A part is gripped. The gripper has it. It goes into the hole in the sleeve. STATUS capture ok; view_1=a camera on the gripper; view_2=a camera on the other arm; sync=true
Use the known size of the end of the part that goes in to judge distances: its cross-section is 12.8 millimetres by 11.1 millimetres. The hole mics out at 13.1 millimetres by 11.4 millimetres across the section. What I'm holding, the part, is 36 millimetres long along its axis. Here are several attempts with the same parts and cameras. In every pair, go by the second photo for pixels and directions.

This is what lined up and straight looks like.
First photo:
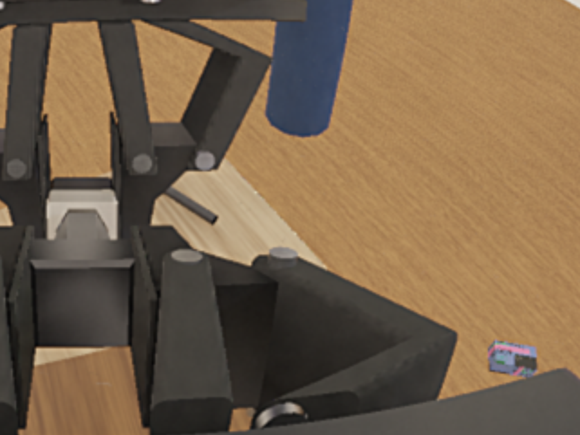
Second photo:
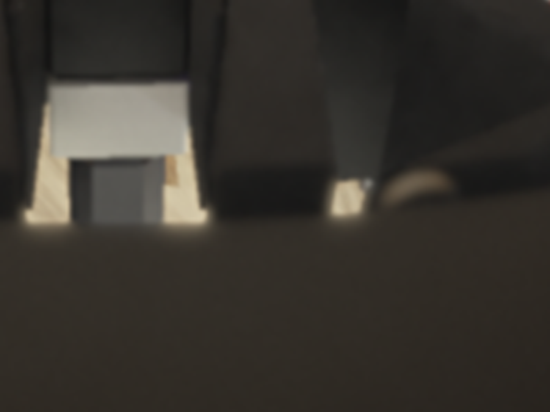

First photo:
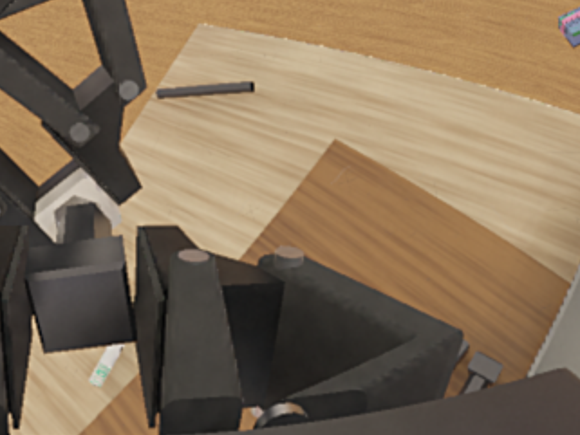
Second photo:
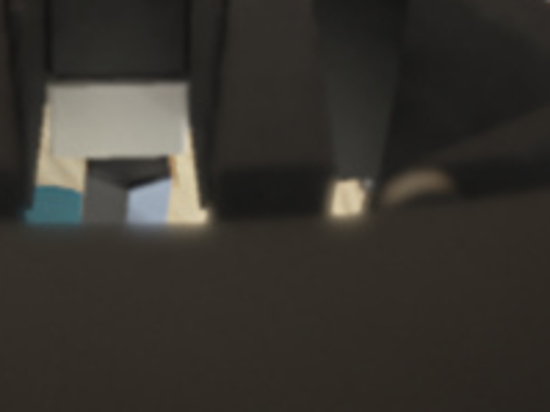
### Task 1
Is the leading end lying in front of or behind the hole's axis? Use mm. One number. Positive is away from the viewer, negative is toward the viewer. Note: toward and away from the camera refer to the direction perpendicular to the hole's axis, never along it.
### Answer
0.0
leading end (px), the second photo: (128, 157)
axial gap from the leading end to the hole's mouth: 5.1 mm

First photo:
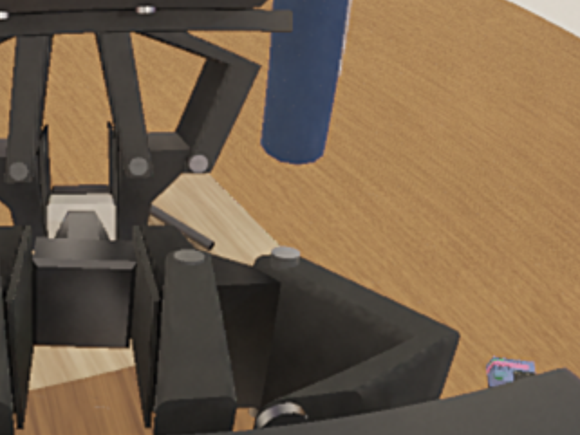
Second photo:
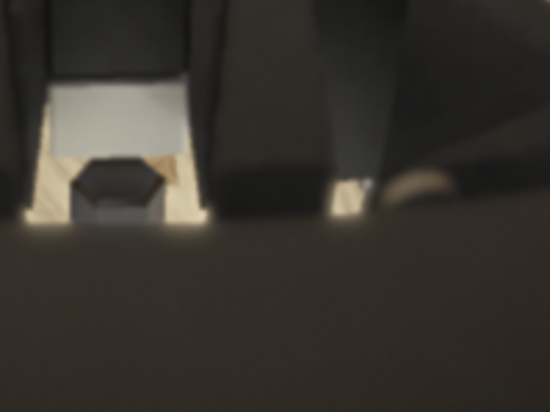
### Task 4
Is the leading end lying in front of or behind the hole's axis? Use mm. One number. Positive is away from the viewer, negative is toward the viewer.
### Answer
-1.6
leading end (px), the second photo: (118, 175)
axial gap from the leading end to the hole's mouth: 6.8 mm

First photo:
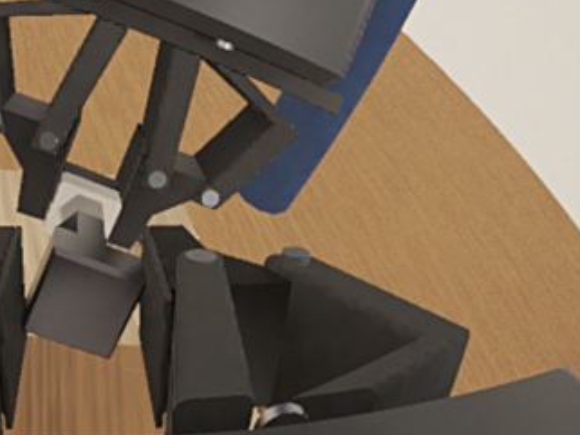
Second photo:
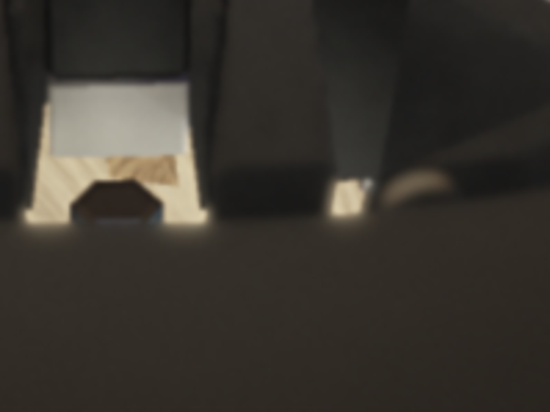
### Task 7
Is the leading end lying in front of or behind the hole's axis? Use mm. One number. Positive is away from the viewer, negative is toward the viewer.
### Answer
0.0
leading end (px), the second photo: (116, 198)
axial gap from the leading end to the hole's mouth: 11.8 mm
